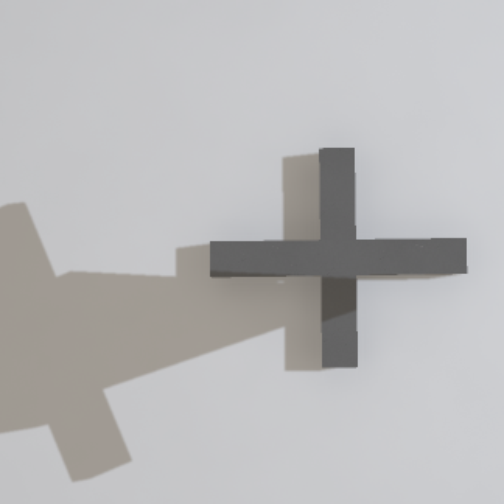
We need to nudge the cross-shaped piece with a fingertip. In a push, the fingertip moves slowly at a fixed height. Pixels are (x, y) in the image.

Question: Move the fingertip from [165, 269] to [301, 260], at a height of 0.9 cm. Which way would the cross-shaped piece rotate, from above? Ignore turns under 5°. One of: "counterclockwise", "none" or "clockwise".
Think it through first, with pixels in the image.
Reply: In the image, it goes mostly right.
The center of mass is at [338, 258].
The push's line passes through the center of mass.
Pushing right, through the center of mass, slides it with almost no turn.
Answer: none
